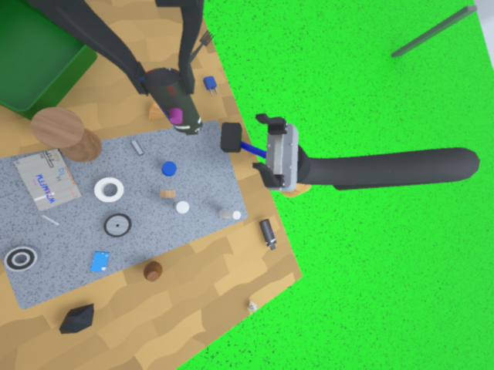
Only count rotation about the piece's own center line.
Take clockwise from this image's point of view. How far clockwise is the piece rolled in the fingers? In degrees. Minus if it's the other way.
-5
